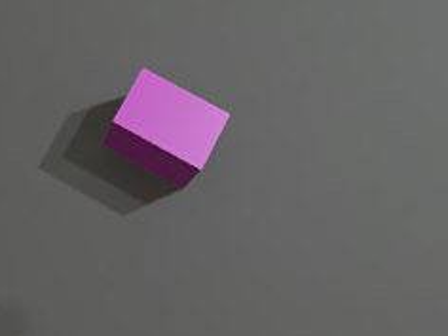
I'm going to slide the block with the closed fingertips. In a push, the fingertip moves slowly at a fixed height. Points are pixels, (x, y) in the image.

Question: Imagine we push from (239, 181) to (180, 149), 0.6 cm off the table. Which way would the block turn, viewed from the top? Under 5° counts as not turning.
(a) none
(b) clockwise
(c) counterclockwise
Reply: a
